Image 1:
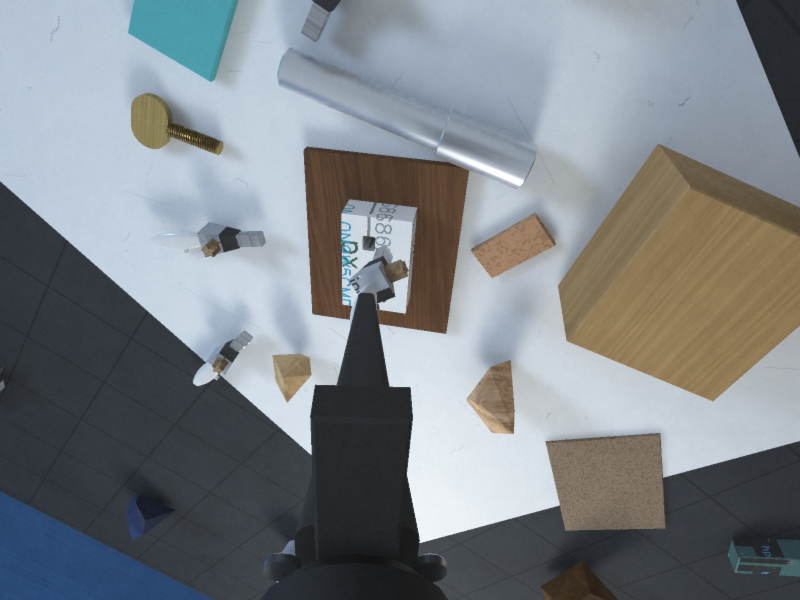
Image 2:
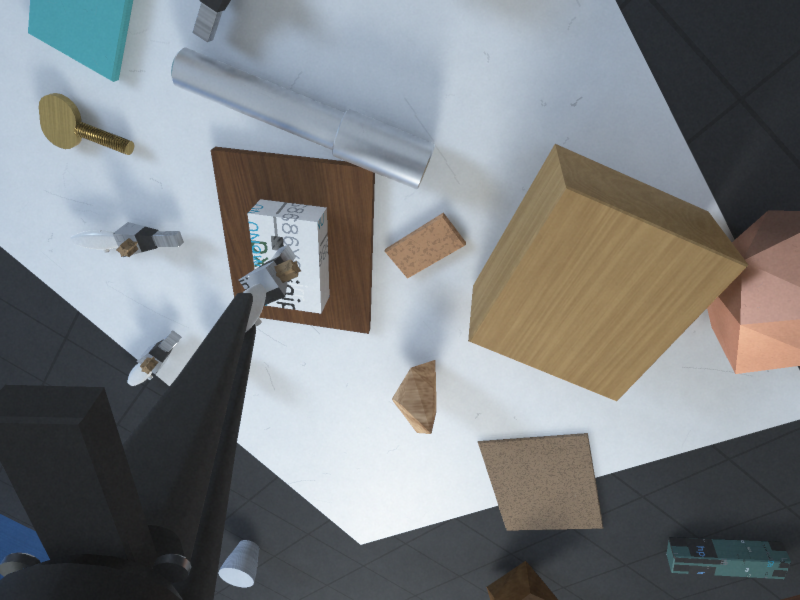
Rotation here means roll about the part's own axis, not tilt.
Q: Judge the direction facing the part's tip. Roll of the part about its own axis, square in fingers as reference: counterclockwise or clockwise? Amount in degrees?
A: clockwise, 31°
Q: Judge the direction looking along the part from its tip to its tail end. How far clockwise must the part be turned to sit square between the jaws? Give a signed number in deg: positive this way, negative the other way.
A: -31
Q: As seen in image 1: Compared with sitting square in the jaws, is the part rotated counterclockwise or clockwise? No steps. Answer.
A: counterclockwise
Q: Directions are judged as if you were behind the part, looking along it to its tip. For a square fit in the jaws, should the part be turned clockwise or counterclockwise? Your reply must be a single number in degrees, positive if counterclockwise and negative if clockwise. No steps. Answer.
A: -31
